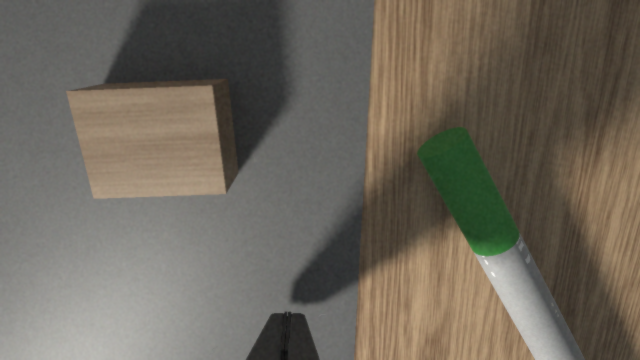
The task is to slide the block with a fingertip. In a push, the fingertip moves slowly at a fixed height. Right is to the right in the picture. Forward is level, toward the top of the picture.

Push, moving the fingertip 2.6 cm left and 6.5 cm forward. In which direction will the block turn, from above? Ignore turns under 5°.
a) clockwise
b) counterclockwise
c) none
b
